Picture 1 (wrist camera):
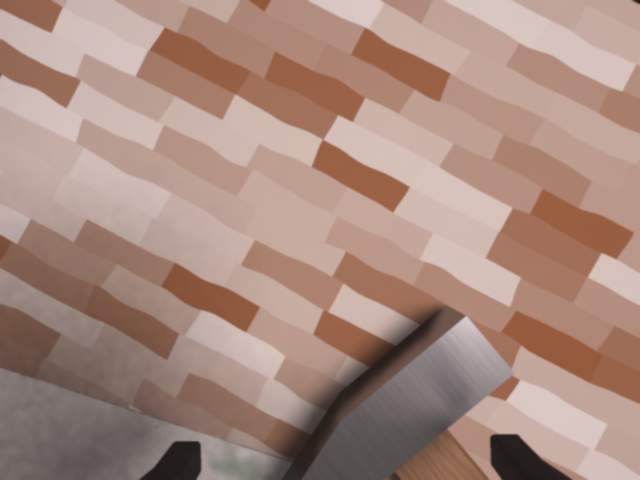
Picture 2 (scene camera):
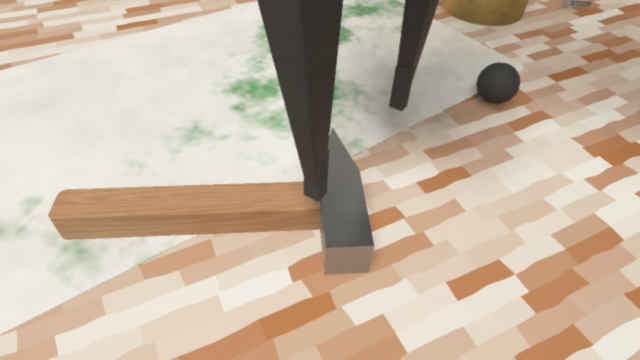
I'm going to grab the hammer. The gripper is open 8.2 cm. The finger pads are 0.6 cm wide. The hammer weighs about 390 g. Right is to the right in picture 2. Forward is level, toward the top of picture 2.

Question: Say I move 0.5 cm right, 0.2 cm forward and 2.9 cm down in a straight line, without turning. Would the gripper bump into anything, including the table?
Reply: Yes
